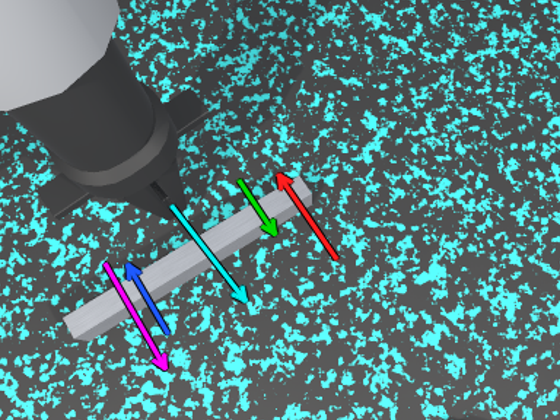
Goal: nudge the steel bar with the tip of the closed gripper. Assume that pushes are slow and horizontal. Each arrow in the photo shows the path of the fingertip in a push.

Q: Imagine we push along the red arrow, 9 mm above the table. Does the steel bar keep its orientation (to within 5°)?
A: No
